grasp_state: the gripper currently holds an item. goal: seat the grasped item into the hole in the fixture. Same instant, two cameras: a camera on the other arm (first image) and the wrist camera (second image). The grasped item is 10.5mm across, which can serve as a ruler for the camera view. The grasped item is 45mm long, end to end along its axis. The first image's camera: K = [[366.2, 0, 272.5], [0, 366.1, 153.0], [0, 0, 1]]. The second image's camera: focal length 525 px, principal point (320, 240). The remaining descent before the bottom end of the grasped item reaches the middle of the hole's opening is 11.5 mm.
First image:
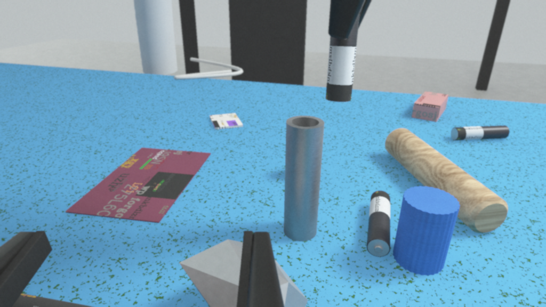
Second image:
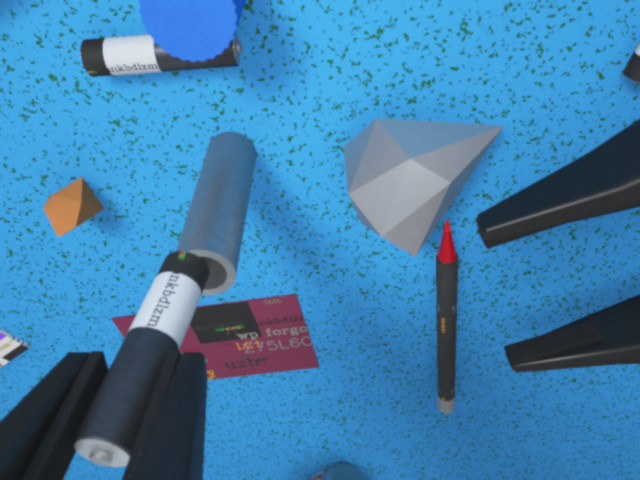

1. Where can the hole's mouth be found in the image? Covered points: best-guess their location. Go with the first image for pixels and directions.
(305, 121)
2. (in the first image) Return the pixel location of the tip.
(338, 100)
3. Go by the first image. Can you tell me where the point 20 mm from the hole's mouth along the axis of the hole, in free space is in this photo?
(307, 76)
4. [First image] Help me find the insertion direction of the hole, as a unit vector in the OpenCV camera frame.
[-0.01, 0.90, 0.43]
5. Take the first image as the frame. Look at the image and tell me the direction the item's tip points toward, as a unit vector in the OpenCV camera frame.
[-0.03, 0.95, 0.30]
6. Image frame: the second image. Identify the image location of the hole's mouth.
(203, 273)
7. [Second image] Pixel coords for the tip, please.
(187, 266)
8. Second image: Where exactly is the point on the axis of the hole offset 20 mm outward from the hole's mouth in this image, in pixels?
(189, 334)
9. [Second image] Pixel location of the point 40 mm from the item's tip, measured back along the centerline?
(112, 431)
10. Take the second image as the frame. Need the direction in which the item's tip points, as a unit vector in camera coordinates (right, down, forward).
[0.14, -0.67, 0.73]
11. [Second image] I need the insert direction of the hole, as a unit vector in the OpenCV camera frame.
[0.00, -0.66, 0.75]
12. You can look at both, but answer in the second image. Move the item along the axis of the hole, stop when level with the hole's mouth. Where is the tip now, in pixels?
(196, 233)
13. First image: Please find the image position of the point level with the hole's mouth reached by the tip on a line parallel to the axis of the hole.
(335, 126)
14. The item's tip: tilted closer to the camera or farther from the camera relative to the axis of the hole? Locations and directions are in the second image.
closer
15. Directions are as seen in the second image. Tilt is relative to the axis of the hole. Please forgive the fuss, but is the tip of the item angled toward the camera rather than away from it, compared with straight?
Yes
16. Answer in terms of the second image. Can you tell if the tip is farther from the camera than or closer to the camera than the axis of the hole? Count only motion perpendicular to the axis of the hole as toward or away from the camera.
closer
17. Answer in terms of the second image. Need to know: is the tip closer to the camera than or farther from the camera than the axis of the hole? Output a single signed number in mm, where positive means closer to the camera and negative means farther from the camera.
13.1
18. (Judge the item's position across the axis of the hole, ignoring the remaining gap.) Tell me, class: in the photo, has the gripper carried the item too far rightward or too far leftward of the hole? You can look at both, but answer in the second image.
It has carried it too far leftward.
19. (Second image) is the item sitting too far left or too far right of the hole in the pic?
too far left
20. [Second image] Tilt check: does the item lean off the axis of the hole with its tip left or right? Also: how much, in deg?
right, 7°
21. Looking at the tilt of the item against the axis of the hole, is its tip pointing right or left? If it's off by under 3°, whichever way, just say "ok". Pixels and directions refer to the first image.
ok
